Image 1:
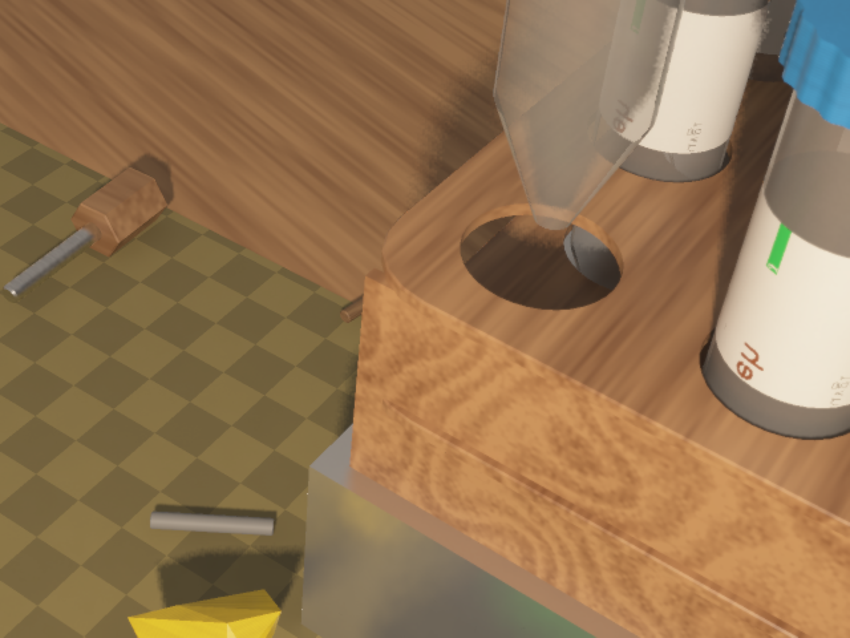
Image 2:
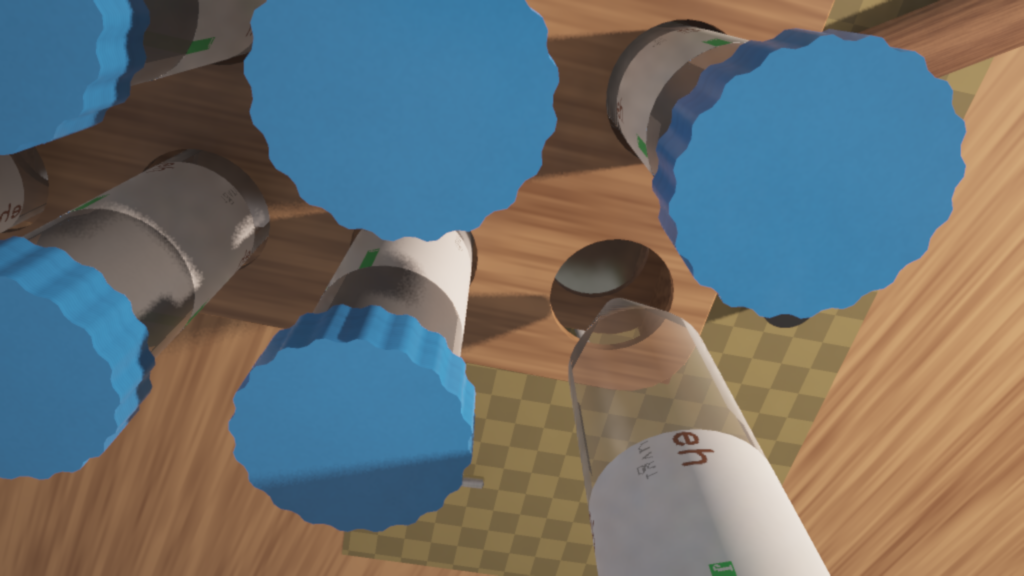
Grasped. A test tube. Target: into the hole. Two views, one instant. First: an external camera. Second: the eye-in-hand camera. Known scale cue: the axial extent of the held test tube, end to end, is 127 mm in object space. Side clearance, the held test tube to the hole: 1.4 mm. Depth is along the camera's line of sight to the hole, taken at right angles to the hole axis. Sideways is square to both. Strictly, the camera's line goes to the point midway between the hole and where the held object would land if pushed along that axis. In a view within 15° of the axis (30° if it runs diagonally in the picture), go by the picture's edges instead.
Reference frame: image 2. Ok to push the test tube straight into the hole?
Yes. It's lined up and straight, so guide it straight in.
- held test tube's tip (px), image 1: (552, 218)
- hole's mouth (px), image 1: (541, 254)
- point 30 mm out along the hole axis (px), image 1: (567, 123)
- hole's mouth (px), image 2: (611, 296)
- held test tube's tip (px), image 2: (617, 311)
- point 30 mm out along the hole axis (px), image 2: (632, 359)
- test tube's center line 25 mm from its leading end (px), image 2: (636, 368)
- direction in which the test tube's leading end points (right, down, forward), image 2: [-0.01, -0.43, 0.90]
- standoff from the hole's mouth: 9.1 mm
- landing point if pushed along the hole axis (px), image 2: (612, 294)
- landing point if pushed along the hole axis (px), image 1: (544, 255)

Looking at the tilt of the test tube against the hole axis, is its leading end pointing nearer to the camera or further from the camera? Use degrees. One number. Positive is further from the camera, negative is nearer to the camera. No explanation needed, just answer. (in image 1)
0
